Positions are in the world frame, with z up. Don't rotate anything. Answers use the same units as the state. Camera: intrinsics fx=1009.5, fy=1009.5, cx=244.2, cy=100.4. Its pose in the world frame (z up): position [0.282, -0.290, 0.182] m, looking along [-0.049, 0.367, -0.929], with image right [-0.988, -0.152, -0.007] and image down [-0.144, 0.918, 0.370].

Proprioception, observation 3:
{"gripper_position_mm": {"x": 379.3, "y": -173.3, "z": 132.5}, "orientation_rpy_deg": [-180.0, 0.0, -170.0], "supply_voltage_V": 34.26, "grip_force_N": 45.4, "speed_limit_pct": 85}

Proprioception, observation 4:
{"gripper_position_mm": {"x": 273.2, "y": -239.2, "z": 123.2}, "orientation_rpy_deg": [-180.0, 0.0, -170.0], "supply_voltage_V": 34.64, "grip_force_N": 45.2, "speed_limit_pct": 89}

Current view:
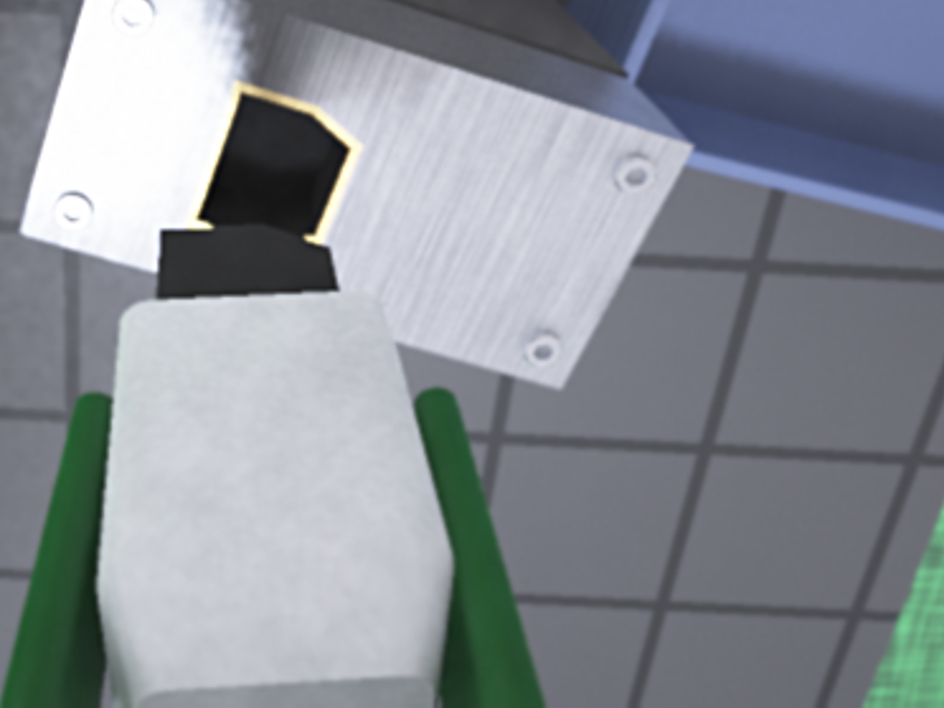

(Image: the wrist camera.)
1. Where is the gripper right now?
{"x": 273.2, "y": -239.2, "z": 123.2}
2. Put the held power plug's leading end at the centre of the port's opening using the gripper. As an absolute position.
{"x": 269.4, "y": -236.1, "z": 88.9}
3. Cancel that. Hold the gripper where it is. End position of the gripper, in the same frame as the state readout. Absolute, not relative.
{"x": 273.2, "y": -239.2, "z": 123.2}
